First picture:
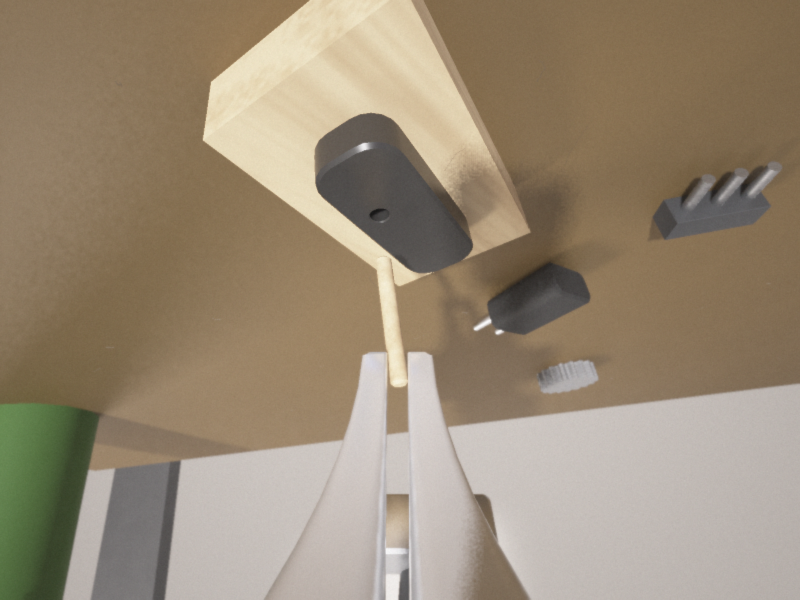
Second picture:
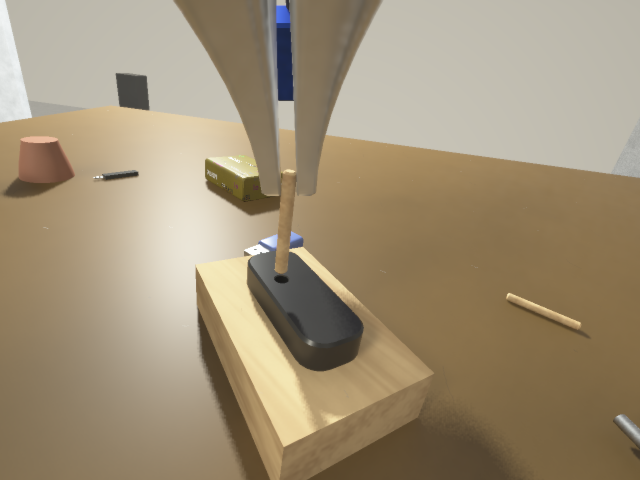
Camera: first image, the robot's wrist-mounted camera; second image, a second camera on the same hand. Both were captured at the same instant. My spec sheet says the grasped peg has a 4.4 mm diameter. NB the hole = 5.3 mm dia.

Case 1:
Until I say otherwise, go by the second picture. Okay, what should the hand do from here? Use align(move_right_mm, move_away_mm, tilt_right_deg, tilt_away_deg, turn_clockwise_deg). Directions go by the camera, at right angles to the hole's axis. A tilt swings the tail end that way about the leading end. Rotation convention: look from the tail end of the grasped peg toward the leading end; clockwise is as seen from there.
align(0.6, 8.1, 0, 0, 0)
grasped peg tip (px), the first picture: (383, 258)
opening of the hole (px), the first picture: (379, 215)
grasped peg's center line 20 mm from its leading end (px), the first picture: (391, 323)
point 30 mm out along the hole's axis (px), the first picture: (393, 315)
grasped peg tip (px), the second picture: (280, 271)
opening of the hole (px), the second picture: (281, 278)
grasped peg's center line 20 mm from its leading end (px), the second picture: (285, 219)
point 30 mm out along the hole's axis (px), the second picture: (288, 205)
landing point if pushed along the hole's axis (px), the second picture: (279, 291)
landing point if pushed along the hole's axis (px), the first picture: (380, 234)
